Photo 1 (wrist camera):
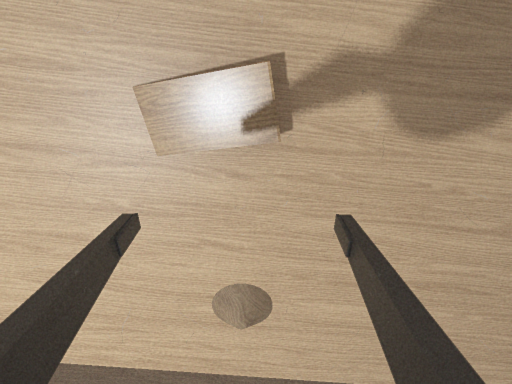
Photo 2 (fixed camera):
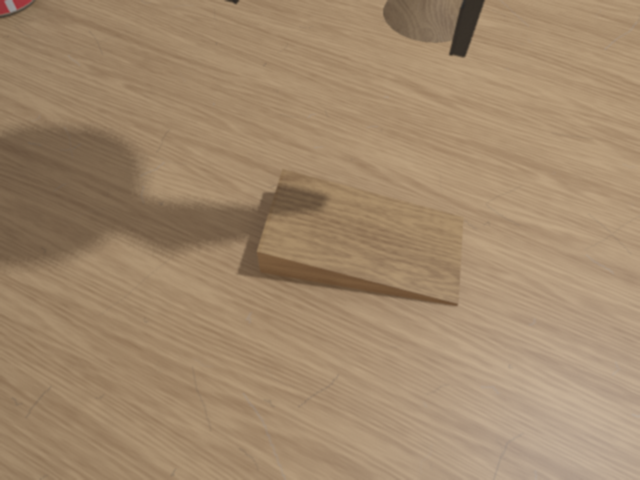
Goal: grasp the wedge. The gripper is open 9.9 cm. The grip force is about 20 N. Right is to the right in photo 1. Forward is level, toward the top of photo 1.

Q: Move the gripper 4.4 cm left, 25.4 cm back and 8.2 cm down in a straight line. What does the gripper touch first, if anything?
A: Nothing
